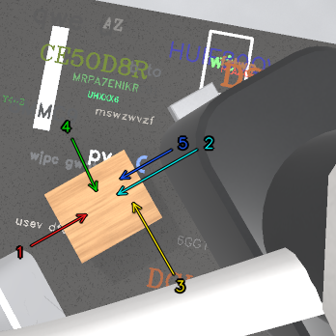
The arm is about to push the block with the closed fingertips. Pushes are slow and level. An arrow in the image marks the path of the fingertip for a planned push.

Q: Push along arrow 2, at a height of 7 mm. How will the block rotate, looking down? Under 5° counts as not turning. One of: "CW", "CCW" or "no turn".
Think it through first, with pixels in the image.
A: The push goes from (196, 149) to (118, 194).
In the image, it goes mostly left.
The center of mass is at (102, 204).
The push's line passes through the center of mass.
Pushing left, through the center of mass, slides it with almost no turn.
Answer: no turn
